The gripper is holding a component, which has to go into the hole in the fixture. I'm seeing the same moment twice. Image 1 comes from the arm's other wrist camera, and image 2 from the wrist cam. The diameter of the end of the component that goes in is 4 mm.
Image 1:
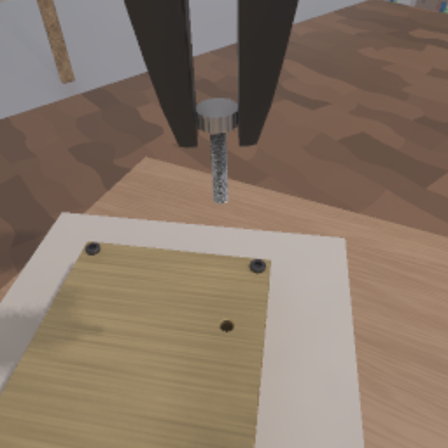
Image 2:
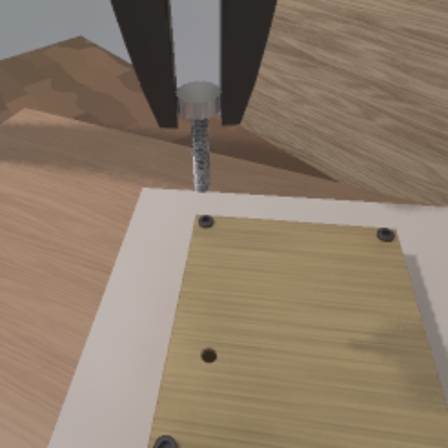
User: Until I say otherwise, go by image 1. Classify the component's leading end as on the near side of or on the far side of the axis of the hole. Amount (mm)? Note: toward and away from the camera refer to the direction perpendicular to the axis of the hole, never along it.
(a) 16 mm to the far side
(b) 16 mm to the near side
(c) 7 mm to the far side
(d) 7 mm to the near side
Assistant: d
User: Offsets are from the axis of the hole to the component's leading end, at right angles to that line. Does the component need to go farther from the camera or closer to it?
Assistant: Farther from the camera, by 7 mm.
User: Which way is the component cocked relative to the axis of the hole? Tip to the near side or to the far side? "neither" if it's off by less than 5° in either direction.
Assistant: neither
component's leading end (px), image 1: (220, 199)
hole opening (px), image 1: (226, 325)
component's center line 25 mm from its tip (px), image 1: (217, 112)
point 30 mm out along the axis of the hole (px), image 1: (224, 274)
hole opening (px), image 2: (209, 354)
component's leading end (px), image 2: (202, 188)
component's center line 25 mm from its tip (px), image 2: (198, 97)
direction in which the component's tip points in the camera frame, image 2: [0.05, 0.76, 0.65]
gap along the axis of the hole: 68 mm
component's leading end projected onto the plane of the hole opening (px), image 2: (208, 336)
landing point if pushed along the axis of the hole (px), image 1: (226, 341)
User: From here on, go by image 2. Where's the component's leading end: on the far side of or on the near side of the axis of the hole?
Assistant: far side
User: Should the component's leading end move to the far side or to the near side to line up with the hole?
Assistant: near side
